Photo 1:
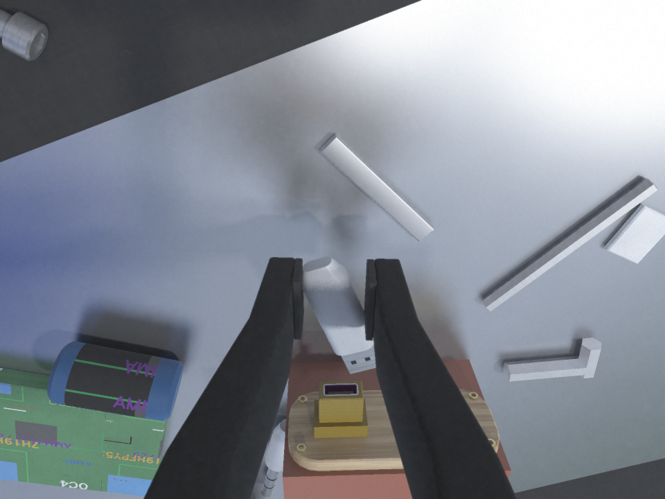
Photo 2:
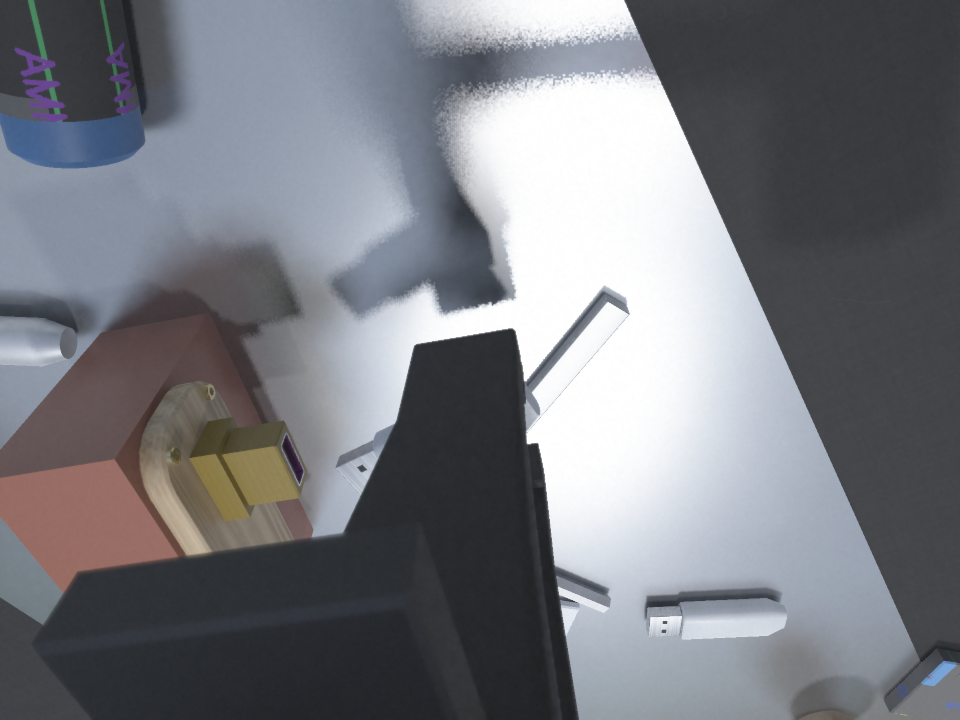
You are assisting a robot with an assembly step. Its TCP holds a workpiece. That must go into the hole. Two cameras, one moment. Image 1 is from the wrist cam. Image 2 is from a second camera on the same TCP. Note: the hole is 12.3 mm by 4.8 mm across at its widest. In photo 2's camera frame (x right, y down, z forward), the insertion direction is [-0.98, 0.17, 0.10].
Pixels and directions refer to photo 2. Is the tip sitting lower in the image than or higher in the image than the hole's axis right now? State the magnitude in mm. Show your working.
Tip at (351, 478), hole at (292, 459)
Gap along the axis ≈ 12.0 mm
Pushed straight in, it lands at (305, 485)
Its miss has a component of 27.6 px toward the bottom of the picture
Scale that way ≈ 4.14 px/mm
Offset = 27.6 / 4.14 = 6.7 mm
Final answer: 6.7 mm lower
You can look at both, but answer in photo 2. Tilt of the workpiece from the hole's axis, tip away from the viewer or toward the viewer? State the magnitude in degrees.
15° away
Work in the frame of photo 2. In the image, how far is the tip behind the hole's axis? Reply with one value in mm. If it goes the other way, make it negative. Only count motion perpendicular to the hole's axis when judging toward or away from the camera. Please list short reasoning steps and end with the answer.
Photo 2: tip at (351, 478), hole at (292, 459)
Photo 1: tip at (365, 366), hole at (340, 389)
Let g be the gap along the axis, d the offset away from photo 2's camera, and s the offset downward in photo 2
s ≈ 6.7 mm
In photo 2 it looks 13.2 mm out along the axis: 0.92 g + 0.38 d - 0.01 s = 13.2
In photo 1 it looks 8.8 mm across the axis (right is positive): 0.59 d + 0.8 s = 8.8
Solving: g = 12.0 mm, d = 5.8 mm
Final answer: +5.8
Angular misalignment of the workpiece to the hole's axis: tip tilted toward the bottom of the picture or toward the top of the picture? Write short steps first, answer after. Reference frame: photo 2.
Tip at (351, 478)
50 mm back along its center line: (529, 396)
If it were straight, that would be at (553, 447)
The difference has a component of 52.4 px toward the top of the picture
At about 4.37 px/mm, that's 52.4 / 4.37 = 12.0 mm
Its tail end leans asin(12.0 / 50) = 14° that way, so its tip points toward the bottom of the picture
Final answer: down
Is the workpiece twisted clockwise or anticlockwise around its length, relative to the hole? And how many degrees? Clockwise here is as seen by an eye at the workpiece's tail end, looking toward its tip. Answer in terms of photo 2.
2° clockwise
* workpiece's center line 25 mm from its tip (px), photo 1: (343, 319)
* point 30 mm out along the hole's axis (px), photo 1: (342, 329)
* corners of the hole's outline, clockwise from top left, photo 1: (324, 385), (356, 384), (357, 394), (324, 394)
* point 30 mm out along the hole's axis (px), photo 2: (414, 440)
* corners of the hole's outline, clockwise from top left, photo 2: (286, 433), (303, 470), (299, 484), (281, 446)
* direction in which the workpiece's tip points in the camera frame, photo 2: [-0.85, 0.42, 0.32]
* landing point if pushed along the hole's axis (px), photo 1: (363, 388)
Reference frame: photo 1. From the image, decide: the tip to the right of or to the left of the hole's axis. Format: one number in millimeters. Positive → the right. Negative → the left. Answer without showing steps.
+8.8
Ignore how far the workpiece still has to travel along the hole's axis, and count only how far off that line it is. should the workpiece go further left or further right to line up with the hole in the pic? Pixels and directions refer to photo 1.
further left
